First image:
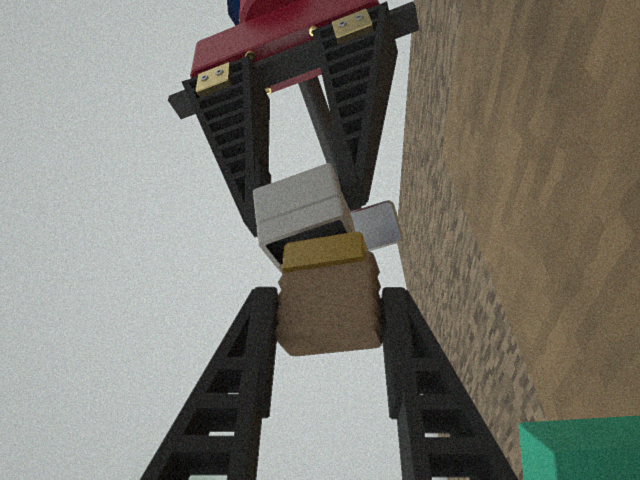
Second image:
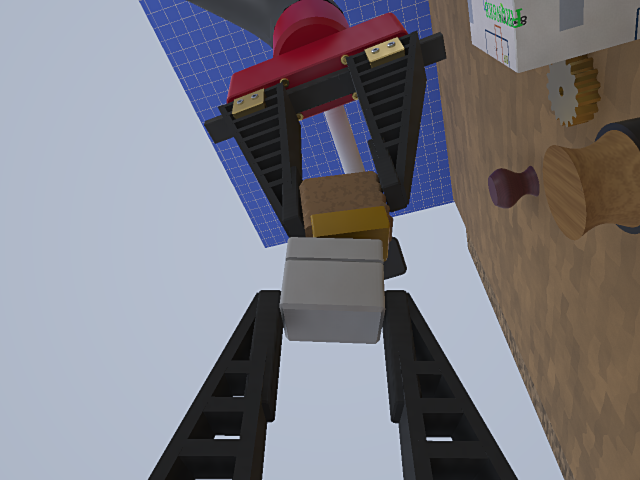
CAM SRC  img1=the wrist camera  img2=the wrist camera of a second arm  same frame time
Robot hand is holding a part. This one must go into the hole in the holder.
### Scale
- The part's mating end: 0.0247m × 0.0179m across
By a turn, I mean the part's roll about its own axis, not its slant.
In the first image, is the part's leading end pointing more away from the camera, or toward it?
away

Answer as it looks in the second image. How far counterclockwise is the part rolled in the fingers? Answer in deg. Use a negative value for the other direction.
-16

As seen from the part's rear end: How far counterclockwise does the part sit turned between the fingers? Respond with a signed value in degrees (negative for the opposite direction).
16
